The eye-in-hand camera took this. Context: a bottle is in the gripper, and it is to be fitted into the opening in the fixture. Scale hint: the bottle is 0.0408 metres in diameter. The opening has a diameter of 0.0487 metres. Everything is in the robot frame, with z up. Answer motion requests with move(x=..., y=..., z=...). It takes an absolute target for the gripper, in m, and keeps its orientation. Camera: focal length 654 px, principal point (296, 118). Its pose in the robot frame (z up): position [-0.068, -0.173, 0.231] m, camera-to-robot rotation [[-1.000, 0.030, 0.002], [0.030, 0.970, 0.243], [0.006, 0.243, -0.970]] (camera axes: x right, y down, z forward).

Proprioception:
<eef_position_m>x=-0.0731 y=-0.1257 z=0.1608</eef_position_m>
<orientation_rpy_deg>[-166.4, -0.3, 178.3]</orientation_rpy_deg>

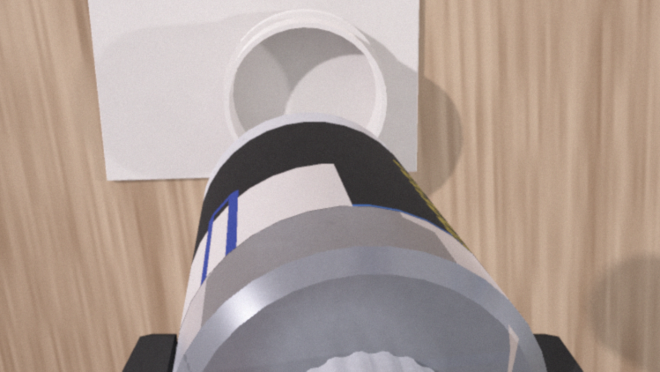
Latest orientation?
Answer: [-166.4, -0.3, 178.3]
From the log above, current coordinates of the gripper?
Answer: x=-0.0731 y=-0.1257 z=0.1608
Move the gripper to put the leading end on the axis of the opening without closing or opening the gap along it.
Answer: move(x=-0.0745, y=-0.1287, z=0.1608)
